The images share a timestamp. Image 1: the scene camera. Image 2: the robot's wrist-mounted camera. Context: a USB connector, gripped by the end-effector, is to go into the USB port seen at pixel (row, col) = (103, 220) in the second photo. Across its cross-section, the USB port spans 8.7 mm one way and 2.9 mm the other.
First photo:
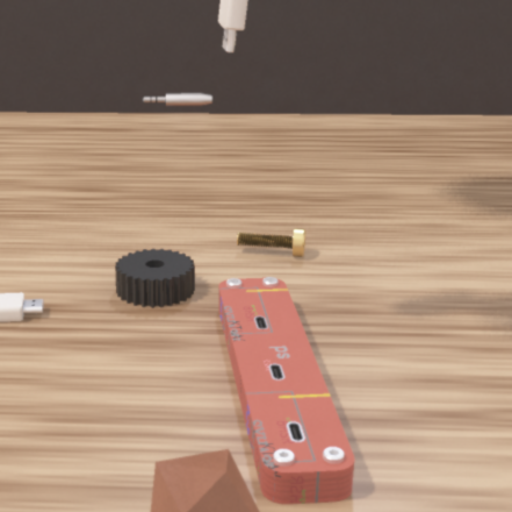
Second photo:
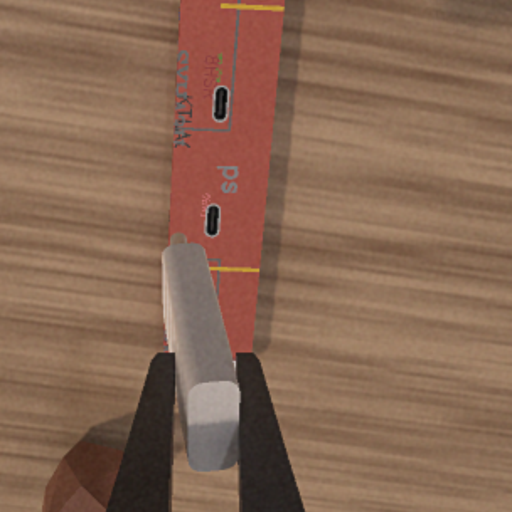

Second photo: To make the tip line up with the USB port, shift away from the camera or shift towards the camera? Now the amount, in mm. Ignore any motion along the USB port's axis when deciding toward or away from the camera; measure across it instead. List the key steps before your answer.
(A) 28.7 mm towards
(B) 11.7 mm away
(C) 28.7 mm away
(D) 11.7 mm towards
The second photo: tip at [178, 255], USB port at [220, 103]
The first photo: tip at [228, 49], USB port at [261, 322]
Let g be the gap along the axis, d the offset away from the second photo's camera, and s the offset to the right in the second photo
s ≈ -9.5 mm
In the second photo it looks 21.9 mm out along the axis: 0.38 g + 0.92 d + 0.05 s = 21.9
In the first photo it looks 81.7 mm out along the axis: 0.89 g - 0.44 d + 0.12 s = 81.7
Solving: g = 87.3 mm, d = -11.7 mm
Final answer: B

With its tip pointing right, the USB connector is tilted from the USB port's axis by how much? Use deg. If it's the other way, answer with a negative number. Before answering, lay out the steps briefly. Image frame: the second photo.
Tip at [178, 255]
30 mm back along its center line: [205, 387]
If it were straight, that would be at [178, 389]
The difference has a component of 26.9 px right
At about 8.39 px/mm, that's 26.9 / 8.39 = 3.2 mm
Its tail end leans asin(3.2 / 30) = 6° that way, so its tip points left
Final answer: -6

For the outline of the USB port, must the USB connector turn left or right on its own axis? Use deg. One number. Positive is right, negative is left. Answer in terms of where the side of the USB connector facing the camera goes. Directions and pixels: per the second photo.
3

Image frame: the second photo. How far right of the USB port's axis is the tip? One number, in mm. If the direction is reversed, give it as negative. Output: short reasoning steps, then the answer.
Tip at [178, 255], USB port at [220, 103]
Gap along the axis ≈ 87.2 mm
Pushed straight in, it lands at [178, 60]
Its miss has a component of 40.0 px left
Scale that way ≈ 4.2 px/mm
Offset = 40.0 / 4.2 = 9.5 mm
Final answer: -9.5

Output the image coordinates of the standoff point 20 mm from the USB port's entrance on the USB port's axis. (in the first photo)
[262, 267]

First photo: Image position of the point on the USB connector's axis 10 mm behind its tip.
[232, 15]

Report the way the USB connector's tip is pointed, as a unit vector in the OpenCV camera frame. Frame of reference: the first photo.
[-0.10, 0.91, 0.40]

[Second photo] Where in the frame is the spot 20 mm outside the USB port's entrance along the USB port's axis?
[224, 138]

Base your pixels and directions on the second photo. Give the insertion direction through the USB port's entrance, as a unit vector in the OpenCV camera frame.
[-0.03, -0.38, 0.92]

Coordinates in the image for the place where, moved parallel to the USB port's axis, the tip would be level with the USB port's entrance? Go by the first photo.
[224, 309]

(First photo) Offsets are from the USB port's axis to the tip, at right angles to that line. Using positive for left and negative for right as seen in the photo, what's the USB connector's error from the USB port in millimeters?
+12.2 mm
